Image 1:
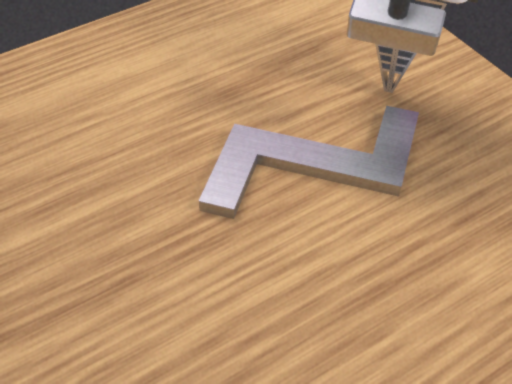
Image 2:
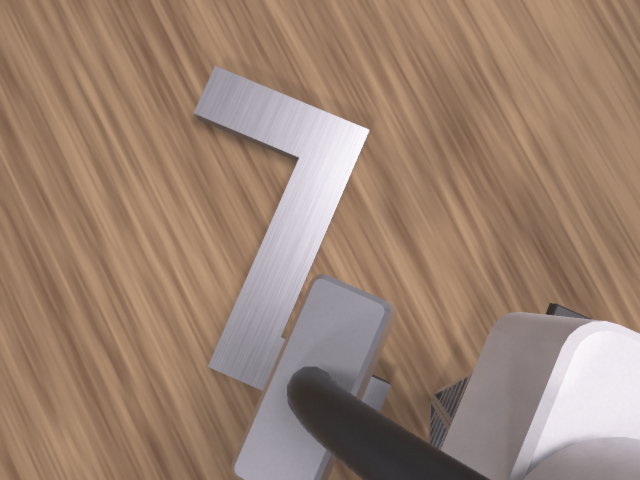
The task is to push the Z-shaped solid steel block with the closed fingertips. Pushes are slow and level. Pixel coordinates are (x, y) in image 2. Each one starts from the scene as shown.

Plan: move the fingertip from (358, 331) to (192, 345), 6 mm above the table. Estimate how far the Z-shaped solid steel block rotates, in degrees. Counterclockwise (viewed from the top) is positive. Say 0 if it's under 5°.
-27

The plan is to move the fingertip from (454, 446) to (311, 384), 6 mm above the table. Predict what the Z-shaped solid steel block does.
It slides, and turns clockwise by about 15° (seen from above).

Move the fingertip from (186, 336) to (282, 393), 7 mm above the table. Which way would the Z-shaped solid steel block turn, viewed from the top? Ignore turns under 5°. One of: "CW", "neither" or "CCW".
CCW

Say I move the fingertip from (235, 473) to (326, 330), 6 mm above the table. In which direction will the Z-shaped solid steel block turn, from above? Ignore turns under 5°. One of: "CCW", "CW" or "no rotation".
CCW

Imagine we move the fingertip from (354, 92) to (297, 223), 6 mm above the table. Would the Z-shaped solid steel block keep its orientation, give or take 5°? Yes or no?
Yes

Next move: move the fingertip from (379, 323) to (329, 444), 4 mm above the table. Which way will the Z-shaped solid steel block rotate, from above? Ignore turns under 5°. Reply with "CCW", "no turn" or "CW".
CW

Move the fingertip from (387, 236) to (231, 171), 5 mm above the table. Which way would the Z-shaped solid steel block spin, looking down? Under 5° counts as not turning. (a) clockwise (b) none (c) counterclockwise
c

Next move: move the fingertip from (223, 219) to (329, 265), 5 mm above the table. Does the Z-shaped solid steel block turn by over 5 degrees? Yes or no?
No

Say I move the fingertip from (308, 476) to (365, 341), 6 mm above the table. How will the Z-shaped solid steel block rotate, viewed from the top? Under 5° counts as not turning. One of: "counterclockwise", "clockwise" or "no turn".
counterclockwise

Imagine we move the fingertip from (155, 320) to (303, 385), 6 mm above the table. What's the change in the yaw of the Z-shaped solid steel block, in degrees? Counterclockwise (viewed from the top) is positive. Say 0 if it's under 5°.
27
